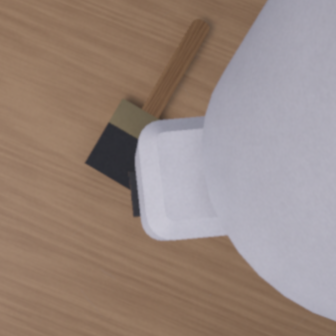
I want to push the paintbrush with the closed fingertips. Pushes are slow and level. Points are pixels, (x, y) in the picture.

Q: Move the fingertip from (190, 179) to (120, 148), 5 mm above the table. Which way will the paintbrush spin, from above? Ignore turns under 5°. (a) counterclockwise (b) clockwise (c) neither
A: b
